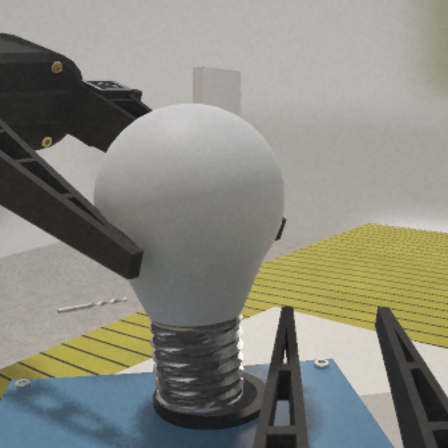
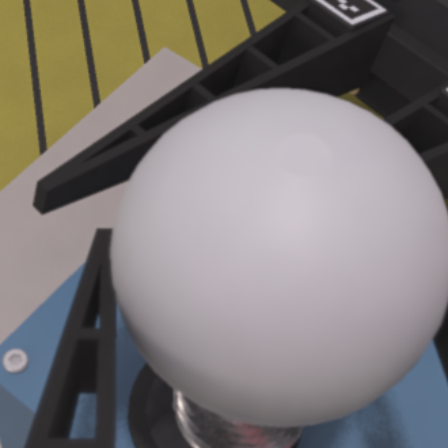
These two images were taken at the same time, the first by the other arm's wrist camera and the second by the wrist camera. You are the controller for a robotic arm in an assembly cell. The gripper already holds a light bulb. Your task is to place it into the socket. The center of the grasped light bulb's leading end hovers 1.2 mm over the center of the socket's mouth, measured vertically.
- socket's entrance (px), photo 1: [210, 393]
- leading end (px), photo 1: [200, 395]
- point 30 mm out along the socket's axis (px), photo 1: [206, 295]
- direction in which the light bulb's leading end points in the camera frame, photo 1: [0.02, 0.94, 0.33]
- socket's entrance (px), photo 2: [215, 411]
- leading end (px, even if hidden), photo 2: [237, 408]
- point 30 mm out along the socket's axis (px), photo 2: [229, 341]
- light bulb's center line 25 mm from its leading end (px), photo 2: [252, 351]
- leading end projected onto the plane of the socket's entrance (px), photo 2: [237, 411]
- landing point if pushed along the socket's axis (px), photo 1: [200, 398]
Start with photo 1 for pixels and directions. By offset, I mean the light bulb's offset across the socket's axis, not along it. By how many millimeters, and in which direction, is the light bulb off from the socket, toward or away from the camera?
3 mm toward the camera
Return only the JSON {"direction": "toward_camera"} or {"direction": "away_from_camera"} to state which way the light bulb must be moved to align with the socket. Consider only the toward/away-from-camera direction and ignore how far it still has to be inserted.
{"direction": "away_from_camera"}
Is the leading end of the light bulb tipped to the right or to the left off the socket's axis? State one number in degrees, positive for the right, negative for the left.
0
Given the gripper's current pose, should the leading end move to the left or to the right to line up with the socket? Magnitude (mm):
3 mm right
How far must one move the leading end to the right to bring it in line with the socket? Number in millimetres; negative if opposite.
+3
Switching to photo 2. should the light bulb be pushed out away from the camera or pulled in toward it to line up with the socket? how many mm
pulled in toward the camera, 1 mm
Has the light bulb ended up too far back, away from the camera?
Yes
